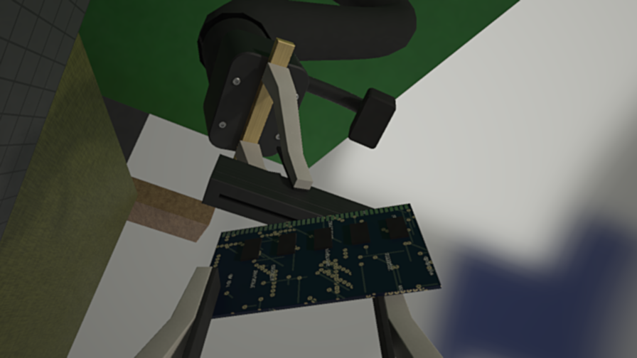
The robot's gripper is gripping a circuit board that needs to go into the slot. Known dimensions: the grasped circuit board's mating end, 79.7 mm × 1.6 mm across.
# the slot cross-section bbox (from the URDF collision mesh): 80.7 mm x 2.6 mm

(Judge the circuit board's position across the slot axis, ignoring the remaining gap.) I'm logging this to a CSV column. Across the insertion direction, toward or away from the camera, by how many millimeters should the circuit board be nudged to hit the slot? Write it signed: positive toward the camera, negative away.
-22
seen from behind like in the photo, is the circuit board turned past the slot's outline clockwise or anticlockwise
anticlockwise
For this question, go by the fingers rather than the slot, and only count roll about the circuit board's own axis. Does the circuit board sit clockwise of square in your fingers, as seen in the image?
No
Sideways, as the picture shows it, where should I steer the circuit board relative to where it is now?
Further left
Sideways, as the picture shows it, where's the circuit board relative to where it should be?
Too far right
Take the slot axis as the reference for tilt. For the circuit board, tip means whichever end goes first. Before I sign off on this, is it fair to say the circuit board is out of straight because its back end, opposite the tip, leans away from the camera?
No
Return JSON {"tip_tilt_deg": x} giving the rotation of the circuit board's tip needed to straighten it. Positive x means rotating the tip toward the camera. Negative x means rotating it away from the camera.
{"tip_tilt_deg": 3}
